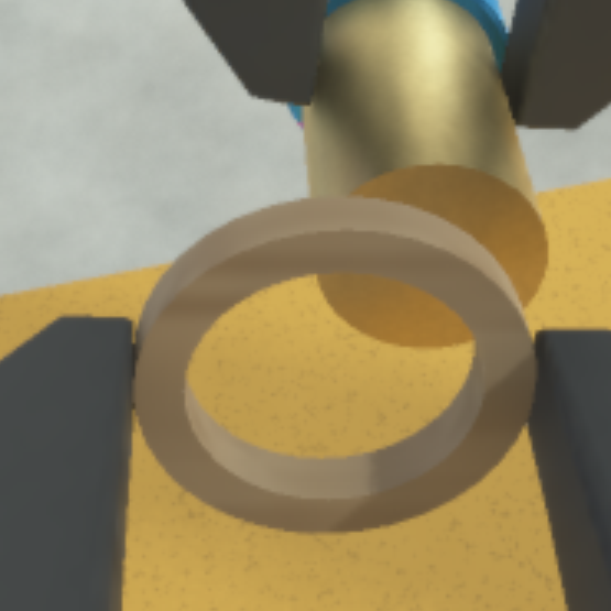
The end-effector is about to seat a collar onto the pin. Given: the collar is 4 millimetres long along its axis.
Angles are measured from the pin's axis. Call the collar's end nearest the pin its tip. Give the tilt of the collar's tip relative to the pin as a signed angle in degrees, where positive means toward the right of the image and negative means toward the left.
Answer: -2°
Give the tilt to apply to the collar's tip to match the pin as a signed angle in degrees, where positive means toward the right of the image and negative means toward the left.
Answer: +2°
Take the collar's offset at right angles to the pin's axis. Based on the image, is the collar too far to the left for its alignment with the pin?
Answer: Yes
